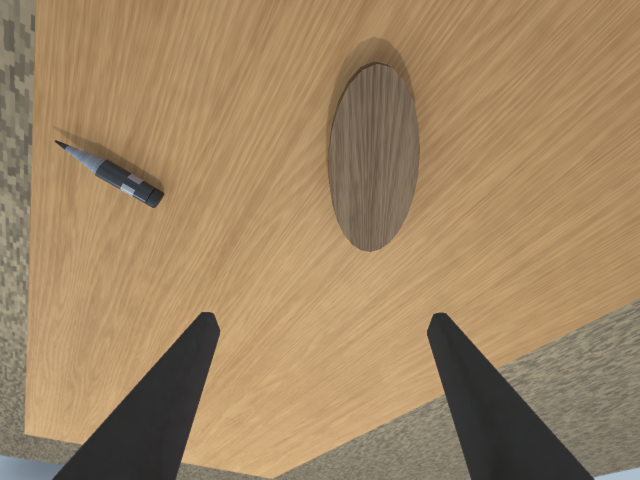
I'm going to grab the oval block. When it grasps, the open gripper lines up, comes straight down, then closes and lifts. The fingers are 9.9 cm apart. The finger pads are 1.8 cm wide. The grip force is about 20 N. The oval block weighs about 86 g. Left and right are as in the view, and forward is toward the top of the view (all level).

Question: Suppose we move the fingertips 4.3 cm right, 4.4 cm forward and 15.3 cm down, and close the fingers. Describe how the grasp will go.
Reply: It's held firmly, and lifts cleanly.
